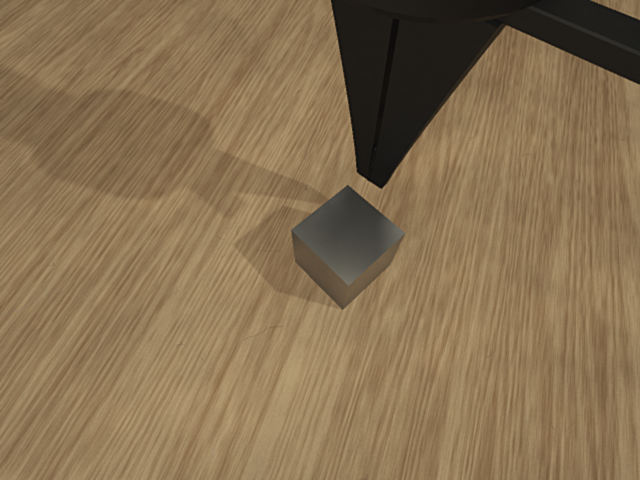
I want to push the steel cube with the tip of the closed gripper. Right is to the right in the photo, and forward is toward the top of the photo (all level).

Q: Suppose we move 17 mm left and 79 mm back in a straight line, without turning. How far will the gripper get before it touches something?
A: About 16 mm
